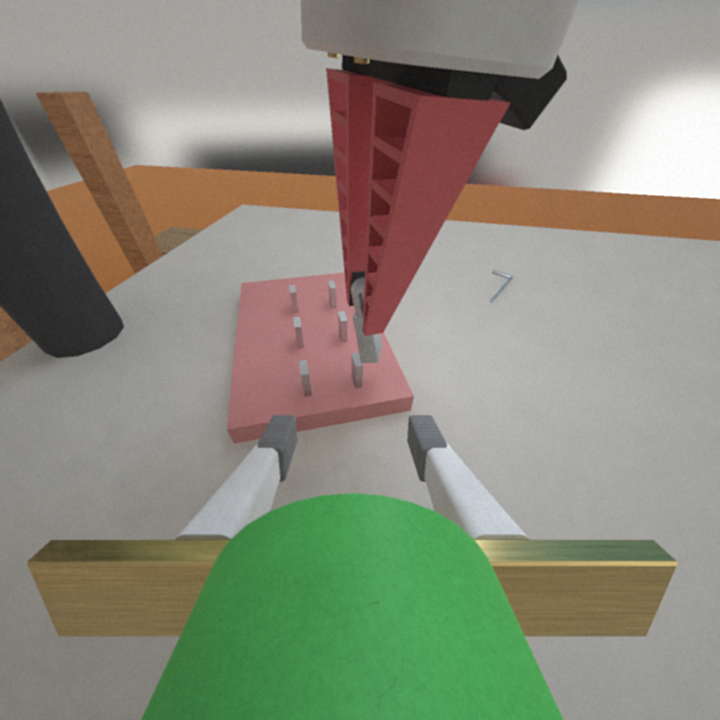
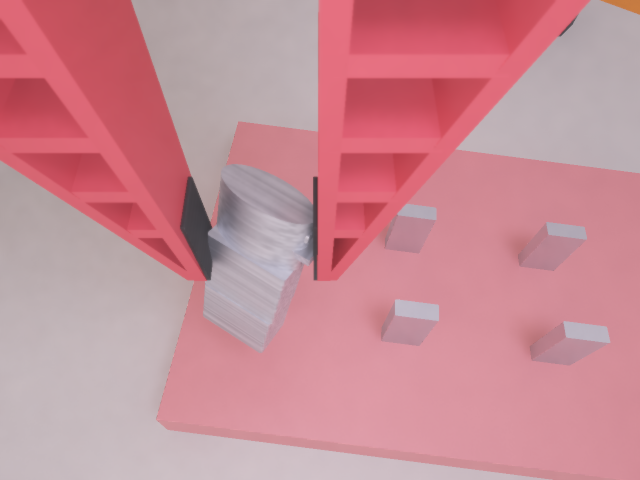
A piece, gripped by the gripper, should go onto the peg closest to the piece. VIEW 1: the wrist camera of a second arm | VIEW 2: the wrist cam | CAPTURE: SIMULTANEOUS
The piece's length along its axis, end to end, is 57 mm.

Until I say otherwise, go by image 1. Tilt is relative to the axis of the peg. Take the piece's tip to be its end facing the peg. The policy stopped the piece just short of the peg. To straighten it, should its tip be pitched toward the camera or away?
Its tip should be pitched away from the camera.

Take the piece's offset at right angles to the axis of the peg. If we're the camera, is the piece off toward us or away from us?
away from us

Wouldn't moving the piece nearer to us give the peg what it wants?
Yes

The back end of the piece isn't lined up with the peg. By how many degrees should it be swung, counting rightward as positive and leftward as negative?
+10°

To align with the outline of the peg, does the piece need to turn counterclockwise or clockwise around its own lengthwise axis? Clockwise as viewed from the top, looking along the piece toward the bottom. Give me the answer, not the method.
counterclockwise

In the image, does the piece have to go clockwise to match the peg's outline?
No.

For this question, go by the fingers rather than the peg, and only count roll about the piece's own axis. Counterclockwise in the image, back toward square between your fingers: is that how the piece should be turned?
Yes

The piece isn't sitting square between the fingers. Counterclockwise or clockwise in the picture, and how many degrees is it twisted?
Clockwise, 29°
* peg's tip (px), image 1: (357, 359)
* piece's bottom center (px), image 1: (372, 353)
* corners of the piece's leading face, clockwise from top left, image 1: (366, 345), (382, 345), (378, 363), (360, 363)
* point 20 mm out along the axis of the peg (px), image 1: (357, 339)
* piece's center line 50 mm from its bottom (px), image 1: (362, 295)
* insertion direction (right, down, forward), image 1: [0.00, 0.72, 0.69]
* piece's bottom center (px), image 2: (243, 319)
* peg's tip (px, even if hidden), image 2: (247, 288)
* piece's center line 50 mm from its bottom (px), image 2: (264, 215)
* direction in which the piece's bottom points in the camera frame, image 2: [-0.22, 0.61, 0.76]
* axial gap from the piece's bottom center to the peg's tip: 2 mm
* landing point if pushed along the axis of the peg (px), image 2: (244, 322)
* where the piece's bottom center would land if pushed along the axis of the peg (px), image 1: (371, 355)
